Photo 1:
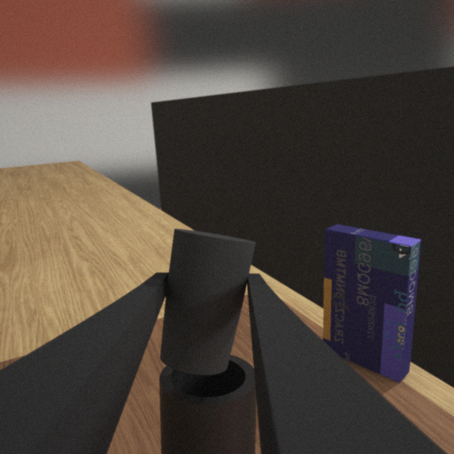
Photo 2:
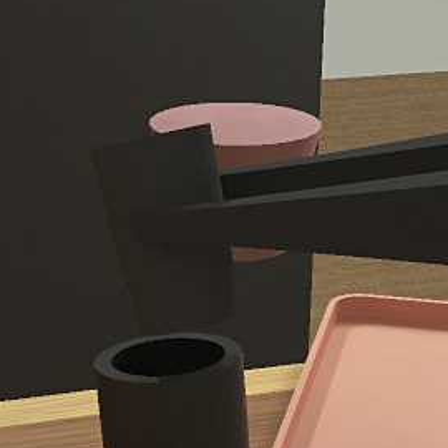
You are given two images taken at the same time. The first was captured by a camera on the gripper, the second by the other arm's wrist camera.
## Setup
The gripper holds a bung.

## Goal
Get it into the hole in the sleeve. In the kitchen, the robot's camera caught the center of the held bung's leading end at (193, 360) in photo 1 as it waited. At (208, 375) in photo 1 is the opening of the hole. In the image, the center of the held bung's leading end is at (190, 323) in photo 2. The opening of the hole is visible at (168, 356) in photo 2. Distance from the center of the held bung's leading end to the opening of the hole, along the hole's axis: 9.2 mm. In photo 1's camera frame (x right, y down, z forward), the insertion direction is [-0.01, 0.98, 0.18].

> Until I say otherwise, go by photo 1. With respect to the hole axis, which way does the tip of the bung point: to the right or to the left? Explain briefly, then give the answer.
Tip at (193, 360)
30 mm back along its center line: (208, 273)
If it were straight, that would be at (193, 274)
The difference has a component of 15.7 px to the right
At about 3.05 px/mm, that's 15.7 / 3.05 = 5.1 mm
Its back end leans asin(5.1 / 30) = 10° that way, so its tip points to the left
Answer: Left
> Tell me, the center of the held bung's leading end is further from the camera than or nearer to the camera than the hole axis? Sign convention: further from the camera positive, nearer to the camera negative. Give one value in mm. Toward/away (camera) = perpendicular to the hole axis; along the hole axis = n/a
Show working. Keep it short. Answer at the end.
Photo 1: tip at (193, 360), hole at (208, 375)
Photo 2: tip at (190, 323), hole at (168, 356)
Let g be the gap along the axis, d the offset away from photo 1's camera, and s the offset to the right in photo 1
s ≈ -5.0 mm
In photo 1 it looks 4.6 mm out along the axis: 0.86 g + 0.5 d + 0.01 s = 4.6
In photo 2 it looks 5.8 mm across the axis (right is positive): -0.99 d + 0.13 s = 5.8
Solving: g = 9.2 mm, d = -6.5 mm
Answer: -6.5
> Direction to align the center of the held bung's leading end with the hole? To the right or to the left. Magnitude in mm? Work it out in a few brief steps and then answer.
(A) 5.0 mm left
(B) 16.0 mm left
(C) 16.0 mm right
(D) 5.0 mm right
Tip at (193, 360), hole at (208, 375)
Gap along the axis ≈ 9.2 mm
Pushed straight in, it lands at (194, 386)
Its miss has a component of 14.3 px to the left
Scale that way ≈ 2.88 px/mm
Offset = 14.3 / 2.88 = 5.0 mm
Answer: D
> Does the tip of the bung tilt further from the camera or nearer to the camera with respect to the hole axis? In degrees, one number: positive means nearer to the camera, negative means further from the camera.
9
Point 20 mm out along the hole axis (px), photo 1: (208, 322)
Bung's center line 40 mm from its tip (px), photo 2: (152, 148)
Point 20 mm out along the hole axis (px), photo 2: (160, 273)
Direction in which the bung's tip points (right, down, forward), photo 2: [0.22, 0.96, 0.15]
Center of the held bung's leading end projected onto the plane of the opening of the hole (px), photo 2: (194, 362)
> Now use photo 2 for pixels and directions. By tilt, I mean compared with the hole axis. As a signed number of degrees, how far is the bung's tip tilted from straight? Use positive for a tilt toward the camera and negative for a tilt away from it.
+11°
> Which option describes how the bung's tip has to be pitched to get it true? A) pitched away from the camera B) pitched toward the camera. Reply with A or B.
A
